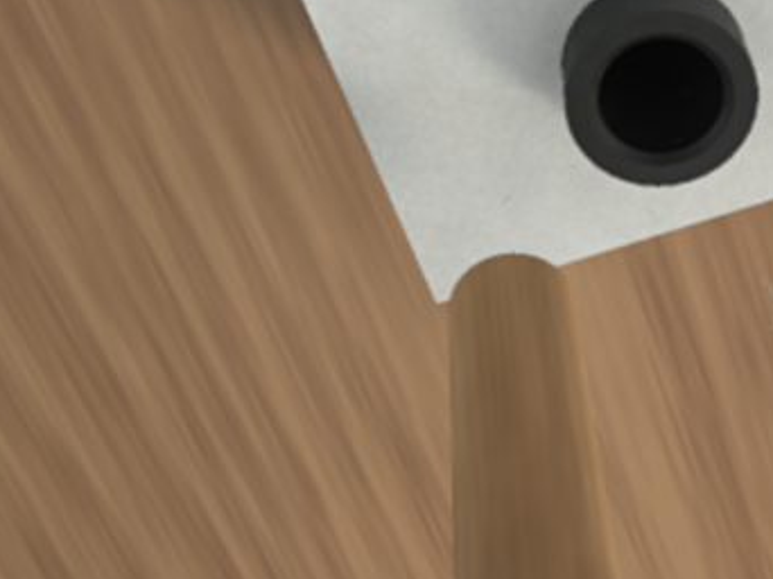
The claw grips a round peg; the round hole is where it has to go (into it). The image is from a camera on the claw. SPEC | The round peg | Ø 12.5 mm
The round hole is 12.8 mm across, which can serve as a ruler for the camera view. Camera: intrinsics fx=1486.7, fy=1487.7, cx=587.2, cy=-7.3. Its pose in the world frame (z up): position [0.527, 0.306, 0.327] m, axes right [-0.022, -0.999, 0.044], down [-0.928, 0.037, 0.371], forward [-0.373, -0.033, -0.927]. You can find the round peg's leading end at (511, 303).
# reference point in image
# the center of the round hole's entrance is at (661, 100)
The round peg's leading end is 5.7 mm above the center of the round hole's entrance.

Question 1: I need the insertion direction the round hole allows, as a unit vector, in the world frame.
[0.00, 0.00, -1.00]

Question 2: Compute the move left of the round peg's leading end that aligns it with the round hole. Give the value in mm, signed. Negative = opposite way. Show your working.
Tip at (511, 303), round hole at (661, 100)
Gap along the axis ≈ 5.7 mm
Pushed straight in, it lands at (511, 271)
Its miss has a component of 164.3 px left
Scale that way ≈ 9.91 px/mm
Offset = 164.3 / 9.91 = 16.6 mm
Answer: -16.6

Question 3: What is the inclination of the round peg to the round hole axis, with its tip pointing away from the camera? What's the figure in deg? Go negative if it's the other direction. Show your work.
Tip at (511, 303)
30 mm back along its center line: (530, 512)
If it were straight, that would be at (510, 513)
The difference has a component of 1.5 px away from the camera
At about 9.89 px/mm, that's 1.5 / 9.89 = 0.2 mm
Its back end leans asin(0.2 / 30) = 0° that way
Answer: 0

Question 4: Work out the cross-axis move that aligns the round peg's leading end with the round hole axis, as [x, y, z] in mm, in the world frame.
[18.9, -15.6, 0.0]

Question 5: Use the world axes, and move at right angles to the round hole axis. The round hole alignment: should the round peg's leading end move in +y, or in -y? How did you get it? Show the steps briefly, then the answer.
Move right ≈ 16.6 mm, along [0.05, -1.00, 0.00]
Move away from the camera ≈ -18.0 mm, along [-1.00, -0.05, 0.00]
y: 16.6 × -1.0 + -18.0 × -0.05 = -15.7 mm
Answer: -y

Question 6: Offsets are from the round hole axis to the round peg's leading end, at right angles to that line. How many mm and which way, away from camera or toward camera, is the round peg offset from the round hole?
18.0 mm away from the camera.

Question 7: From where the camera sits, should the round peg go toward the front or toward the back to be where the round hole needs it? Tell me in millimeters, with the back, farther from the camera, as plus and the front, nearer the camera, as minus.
-18.0 mm

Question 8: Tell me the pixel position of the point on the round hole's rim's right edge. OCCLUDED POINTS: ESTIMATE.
(725, 95)

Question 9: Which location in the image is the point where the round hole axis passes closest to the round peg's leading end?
(667, 127)
